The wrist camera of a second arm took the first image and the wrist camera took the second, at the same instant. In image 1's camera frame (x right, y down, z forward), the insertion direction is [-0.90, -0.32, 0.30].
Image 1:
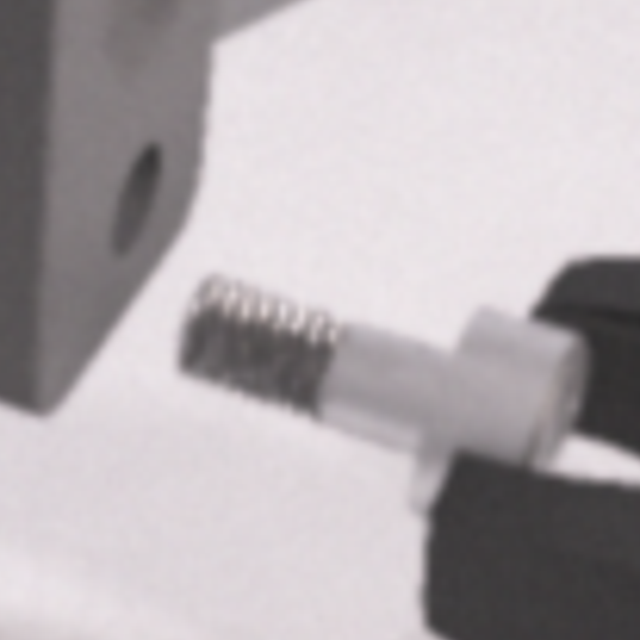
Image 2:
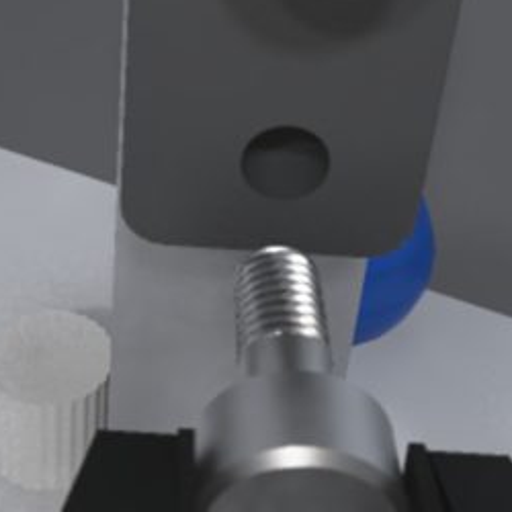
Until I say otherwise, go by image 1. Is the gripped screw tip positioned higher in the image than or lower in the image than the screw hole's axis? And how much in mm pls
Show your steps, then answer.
Tip at (195, 324), screw hole at (136, 199)
Gap along the axis ≈ 6.5 mm
Pushed straight in, it lands at (127, 301)
Its miss has a component of 99.1 px down in the image
Scale that way ≈ 11.45 px/mm
Offset = 99.1 / 11.45 = 8.7 mm
Answer: 8.7 mm lower

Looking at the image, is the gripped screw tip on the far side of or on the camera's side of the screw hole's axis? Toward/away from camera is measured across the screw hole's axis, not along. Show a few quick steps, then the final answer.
Image 1: tip at (195, 324), screw hole at (136, 199)
Image 2: tip at (276, 277), screw hole at (285, 163)
Let g be the gap along the axis, d the offset away from image 1's camera, and s the offset downward in image 1
s ≈ 8.7 mm
In image 1 it looks 8.3 mm out along the axis: 0.96 g + 0.28 d - 0.01 s = 8.3
In image 2 it looks -2.6 mm across the axis (right is positive): 0.59 d - 0.81 s = -2.6
Solving: g = 6.5 mm, d = 7.5 mm
Answer: Far side

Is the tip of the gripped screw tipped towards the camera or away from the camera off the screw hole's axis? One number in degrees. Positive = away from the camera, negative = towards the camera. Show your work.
If it were straight, the gripped screw would be seen about 76° from end-on
It's seen about 75° from end-on
Its back end leans 76 - 75 = 1° towards the camera, so its tip points away from the camera
Answer: 1

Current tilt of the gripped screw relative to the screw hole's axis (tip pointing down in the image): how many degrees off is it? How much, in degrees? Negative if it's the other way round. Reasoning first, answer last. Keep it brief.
Tip at (195, 324)
30 mm back along its center line: (519, 434)
If it were straight, that would be at (519, 433)
The difference has a component of 0.5 px down in the image
At about 11.79 px/mm, that's 0.5 / 11.79 = 0.0 mm
Its back end leans asin(0.0 / 30) = 0° that way
Answer: 0
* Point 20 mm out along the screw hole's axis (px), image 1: (354, 270)
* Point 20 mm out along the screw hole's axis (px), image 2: (299, 278)
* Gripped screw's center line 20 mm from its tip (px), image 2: (289, 414)
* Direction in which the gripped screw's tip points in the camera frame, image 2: [0.03, -0.43, 0.90]
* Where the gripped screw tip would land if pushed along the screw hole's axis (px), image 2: (273, 241)
